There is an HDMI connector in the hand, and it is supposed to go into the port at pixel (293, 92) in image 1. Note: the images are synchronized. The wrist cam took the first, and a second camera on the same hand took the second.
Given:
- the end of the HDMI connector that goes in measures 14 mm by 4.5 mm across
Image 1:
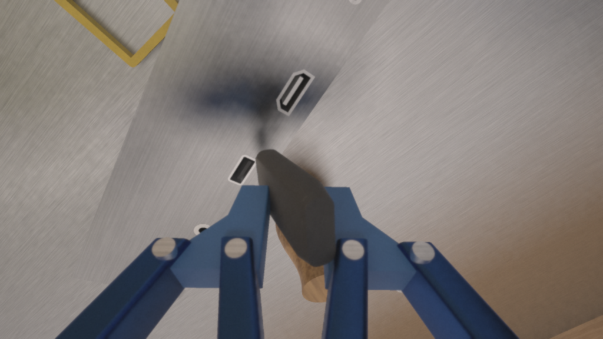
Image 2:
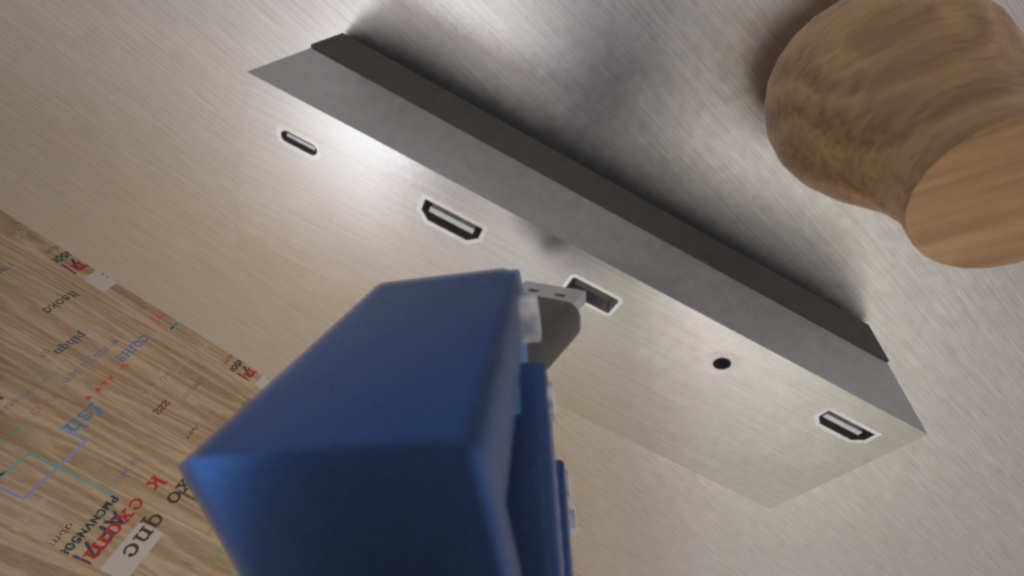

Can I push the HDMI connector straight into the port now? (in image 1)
No. Tilt the HDMI connector's back end 15° left and 15° away from the camera, pivoting on its tip. Twist it 34° clockwise, as seen from its back end. Move the HDMI connector 1.59 cm right and 2.26 cm towards the camera. Then push it straight in.
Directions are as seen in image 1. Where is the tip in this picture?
(262, 170)
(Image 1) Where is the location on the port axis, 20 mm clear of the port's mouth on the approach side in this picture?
(302, 114)
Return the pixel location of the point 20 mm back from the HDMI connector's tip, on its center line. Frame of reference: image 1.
(279, 188)
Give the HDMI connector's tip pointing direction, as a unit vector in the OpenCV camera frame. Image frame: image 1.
[-0.38, -0.27, 0.89]
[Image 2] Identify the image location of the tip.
(555, 294)
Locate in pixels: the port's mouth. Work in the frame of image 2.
(450, 222)
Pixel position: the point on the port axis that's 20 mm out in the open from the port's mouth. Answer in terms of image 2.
(418, 272)
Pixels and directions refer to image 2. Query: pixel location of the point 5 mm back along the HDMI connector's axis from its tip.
(545, 304)
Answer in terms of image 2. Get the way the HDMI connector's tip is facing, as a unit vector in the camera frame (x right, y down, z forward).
[0.50, -0.37, 0.78]
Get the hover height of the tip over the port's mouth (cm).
1.03
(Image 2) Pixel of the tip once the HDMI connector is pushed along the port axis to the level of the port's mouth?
(561, 267)
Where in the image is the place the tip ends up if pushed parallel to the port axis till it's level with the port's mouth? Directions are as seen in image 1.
(261, 155)
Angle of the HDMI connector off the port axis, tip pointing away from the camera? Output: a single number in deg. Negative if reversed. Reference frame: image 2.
4
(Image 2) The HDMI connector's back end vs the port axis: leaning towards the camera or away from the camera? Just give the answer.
towards
